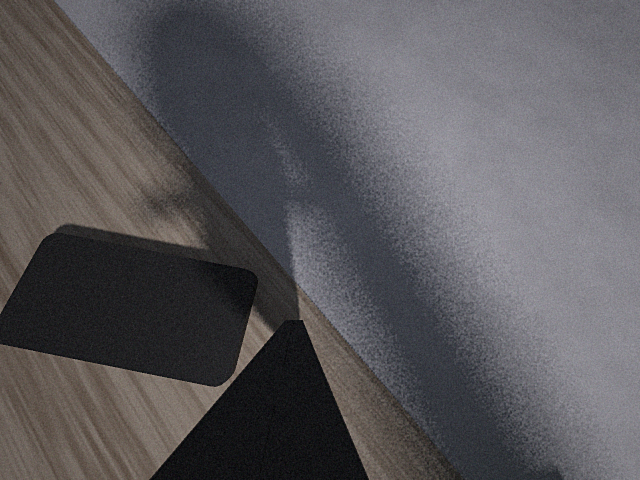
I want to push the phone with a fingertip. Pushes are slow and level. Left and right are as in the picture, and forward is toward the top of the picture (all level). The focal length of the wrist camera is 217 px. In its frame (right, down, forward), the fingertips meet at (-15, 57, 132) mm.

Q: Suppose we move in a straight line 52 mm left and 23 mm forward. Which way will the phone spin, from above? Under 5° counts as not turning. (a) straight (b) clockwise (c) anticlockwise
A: c

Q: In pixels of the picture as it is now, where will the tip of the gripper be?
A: (211, 293)

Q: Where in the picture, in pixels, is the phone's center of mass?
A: (135, 303)

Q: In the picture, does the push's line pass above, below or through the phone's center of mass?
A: Above it

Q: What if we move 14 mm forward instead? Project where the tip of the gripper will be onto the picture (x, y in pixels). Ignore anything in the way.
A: (295, 309)

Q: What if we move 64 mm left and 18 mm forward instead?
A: (190, 302)

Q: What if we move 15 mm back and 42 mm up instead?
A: (285, 389)

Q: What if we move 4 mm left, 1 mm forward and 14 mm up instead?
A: (284, 335)
